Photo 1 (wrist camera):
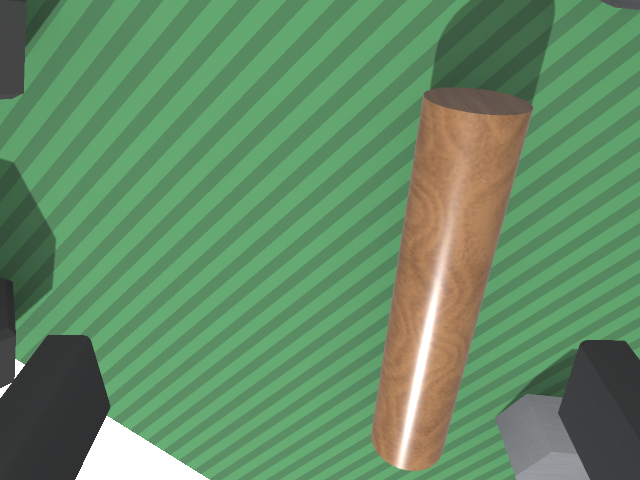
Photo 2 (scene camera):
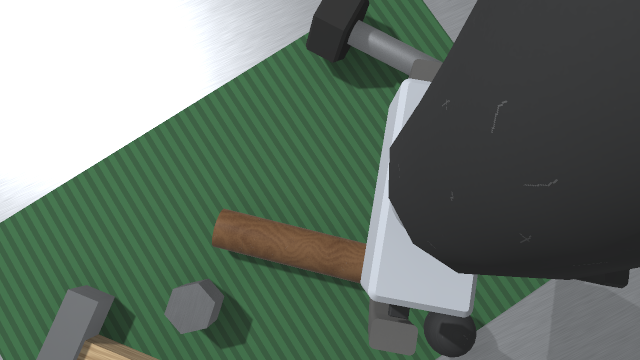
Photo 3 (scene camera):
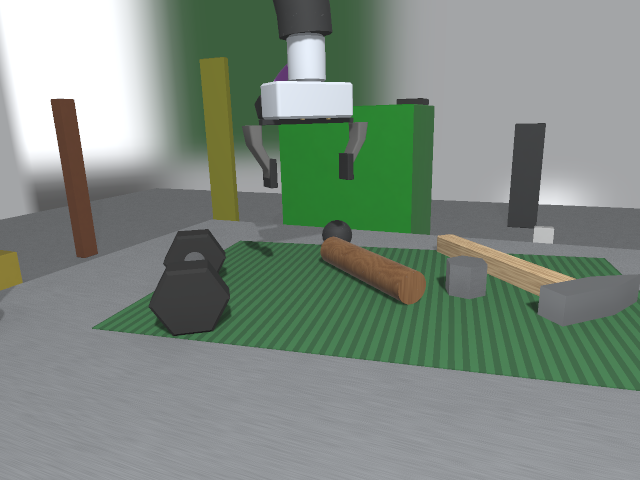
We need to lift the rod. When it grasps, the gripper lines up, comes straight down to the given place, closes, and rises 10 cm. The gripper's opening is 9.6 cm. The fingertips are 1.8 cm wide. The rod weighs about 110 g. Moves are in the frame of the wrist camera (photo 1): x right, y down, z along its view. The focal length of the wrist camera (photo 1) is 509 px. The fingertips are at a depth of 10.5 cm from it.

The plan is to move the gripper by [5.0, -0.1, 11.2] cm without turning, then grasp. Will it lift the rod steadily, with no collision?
Yes.

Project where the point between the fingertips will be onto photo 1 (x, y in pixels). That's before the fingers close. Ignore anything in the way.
[442, 303]

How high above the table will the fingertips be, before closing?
1.8 cm
